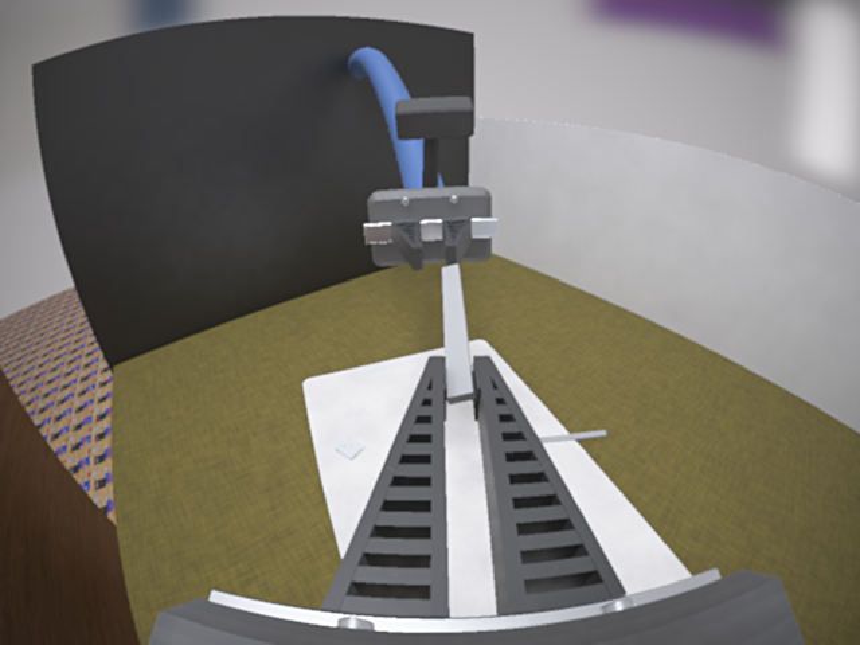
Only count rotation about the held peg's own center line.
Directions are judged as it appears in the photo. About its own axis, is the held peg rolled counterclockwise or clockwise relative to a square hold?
counterclockwise
